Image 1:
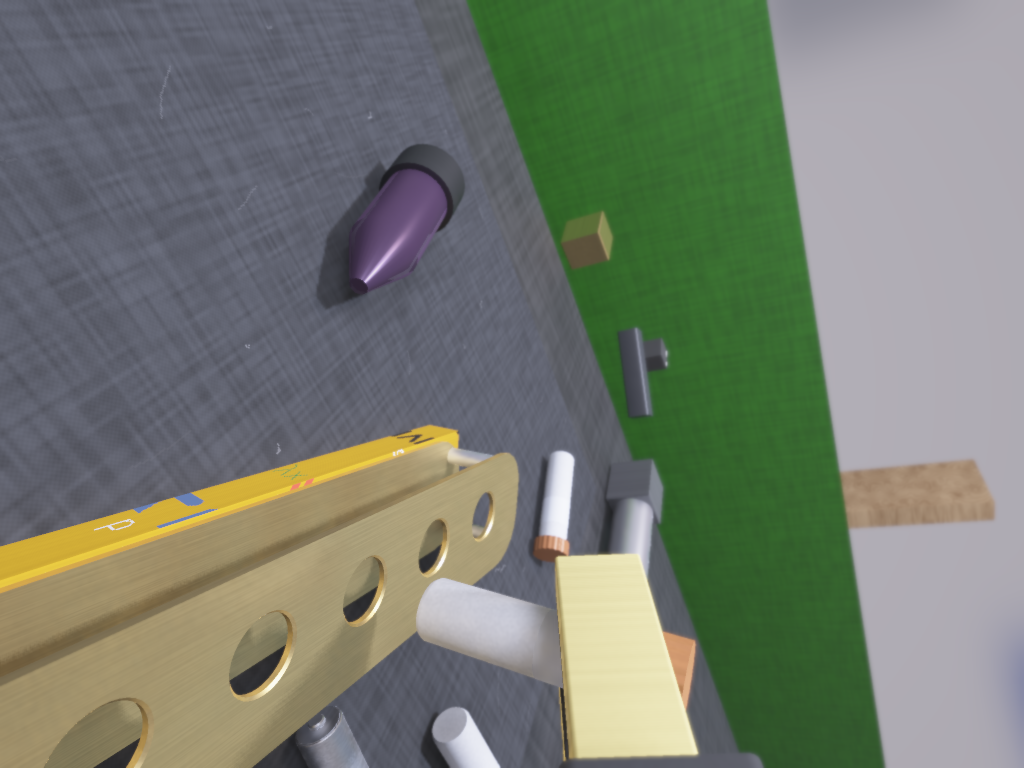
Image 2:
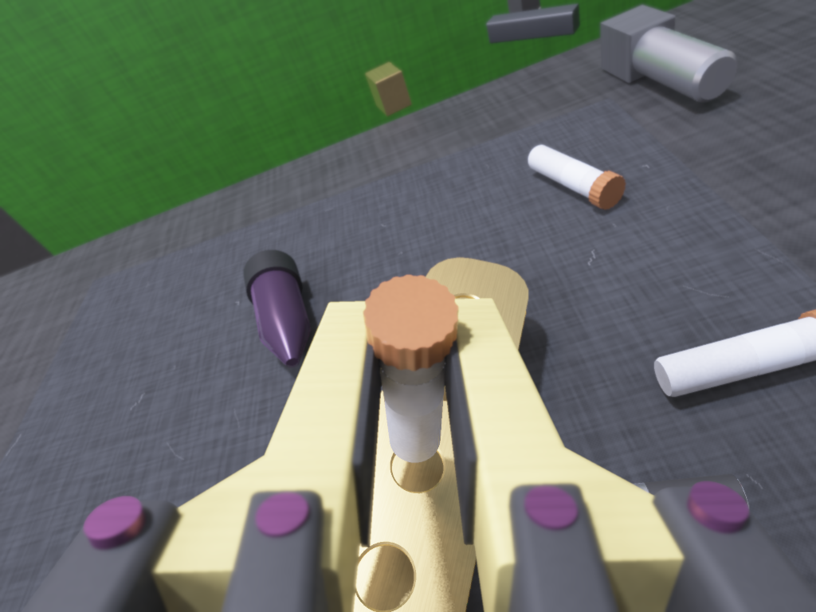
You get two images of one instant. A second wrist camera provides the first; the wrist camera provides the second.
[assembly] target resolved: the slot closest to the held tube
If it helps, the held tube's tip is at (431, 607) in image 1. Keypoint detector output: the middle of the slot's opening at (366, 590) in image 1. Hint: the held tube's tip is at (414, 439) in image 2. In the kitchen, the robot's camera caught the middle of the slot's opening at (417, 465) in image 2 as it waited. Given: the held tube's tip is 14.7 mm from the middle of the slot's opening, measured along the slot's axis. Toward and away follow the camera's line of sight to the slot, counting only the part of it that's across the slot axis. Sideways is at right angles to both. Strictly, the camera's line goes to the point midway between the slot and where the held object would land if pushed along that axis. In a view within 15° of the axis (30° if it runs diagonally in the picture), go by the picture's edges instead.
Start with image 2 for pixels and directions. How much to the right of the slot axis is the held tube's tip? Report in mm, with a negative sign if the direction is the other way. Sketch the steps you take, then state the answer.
Tip at (414, 439), slot at (417, 465)
Gap along the axis ≈ 14.7 mm
Pushed straight in, it lands at (415, 464)
Its miss has a component of 2.1 px to the left
Scale that way ≈ 4.02 px/mm
Offset = 2.1 / 4.02 = 0.5 mm
Final answer: -0.5
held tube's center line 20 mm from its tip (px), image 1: (529, 638)
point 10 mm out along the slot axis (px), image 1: (409, 604)
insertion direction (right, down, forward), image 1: [-0.91, -0.13, 0.39]
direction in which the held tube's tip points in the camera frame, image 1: [-0.91, -0.13, 0.39]
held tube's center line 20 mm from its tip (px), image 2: (413, 396)
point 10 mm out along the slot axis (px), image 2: (417, 449)
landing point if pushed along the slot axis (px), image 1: (366, 587)
